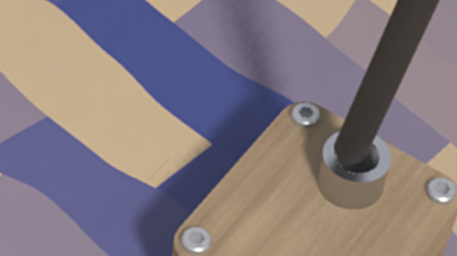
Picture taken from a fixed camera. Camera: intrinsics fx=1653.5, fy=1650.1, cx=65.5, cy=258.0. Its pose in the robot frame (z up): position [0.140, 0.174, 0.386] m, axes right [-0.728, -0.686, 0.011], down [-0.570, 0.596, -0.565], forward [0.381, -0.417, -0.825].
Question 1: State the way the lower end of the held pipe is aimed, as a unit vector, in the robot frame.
[0.11, 0.05, -0.99]
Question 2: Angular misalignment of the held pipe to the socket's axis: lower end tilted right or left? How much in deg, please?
Left, 7°
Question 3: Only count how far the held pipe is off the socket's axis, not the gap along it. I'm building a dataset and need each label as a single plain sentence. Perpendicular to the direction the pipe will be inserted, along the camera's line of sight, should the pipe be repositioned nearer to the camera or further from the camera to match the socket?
It should be repositioned further from the camera.
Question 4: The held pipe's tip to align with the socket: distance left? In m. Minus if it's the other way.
-0.0018
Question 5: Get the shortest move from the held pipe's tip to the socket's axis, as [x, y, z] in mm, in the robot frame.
[-1.1, -1.9, 0.0]
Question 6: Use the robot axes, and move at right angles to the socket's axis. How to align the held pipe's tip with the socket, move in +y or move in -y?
-y
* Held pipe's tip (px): (350, 149)
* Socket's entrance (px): (357, 155)
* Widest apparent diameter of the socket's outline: 44 px
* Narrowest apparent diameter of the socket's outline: 34 px
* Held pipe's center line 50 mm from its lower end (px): (415, 6)
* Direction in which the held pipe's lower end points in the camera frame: [-0.12, 0.53, 0.84]
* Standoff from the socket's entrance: 0.0030 m
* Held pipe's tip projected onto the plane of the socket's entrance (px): (348, 157)
